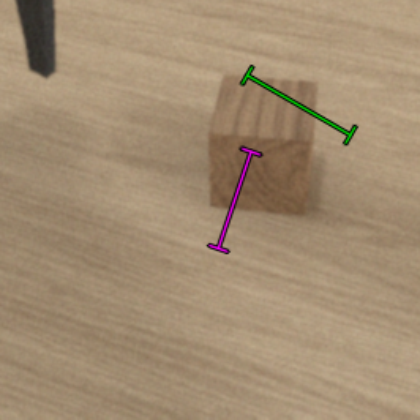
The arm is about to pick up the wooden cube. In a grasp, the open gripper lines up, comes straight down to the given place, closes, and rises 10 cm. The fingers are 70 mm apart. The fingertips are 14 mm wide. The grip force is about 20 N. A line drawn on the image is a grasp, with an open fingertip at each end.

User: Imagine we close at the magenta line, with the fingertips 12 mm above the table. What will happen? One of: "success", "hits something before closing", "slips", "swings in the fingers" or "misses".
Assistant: hits something before closing
